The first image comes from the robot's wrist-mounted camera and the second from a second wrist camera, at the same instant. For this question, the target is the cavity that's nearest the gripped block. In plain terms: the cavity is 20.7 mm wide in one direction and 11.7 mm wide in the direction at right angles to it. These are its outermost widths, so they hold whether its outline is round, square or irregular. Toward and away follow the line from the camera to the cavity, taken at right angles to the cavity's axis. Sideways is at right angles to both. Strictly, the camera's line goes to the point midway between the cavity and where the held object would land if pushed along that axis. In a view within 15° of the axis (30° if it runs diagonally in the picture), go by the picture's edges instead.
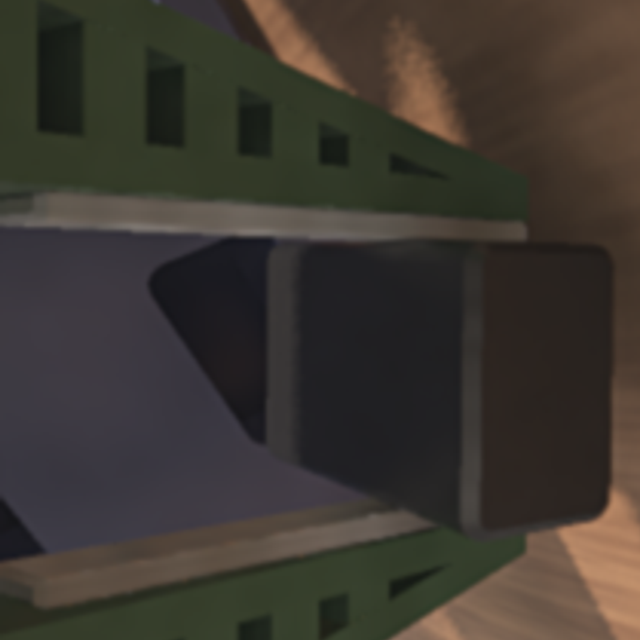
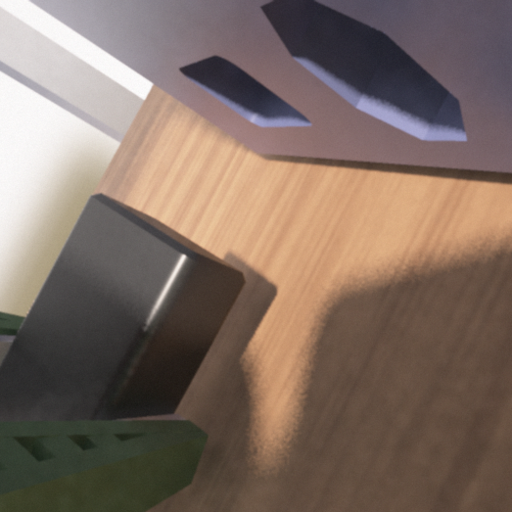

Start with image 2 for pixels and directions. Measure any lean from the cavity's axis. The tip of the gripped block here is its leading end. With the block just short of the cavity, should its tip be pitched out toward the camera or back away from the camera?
Back away from the camera
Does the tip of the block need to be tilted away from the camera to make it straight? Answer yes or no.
yes
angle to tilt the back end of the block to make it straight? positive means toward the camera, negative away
+4°
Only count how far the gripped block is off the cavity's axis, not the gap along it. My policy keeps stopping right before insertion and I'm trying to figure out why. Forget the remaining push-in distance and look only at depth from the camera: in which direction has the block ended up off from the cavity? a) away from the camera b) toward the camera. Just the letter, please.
a
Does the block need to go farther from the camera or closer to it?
Closer to the camera, by 1 mm.
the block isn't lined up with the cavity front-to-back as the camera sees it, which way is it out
back, away from the camera
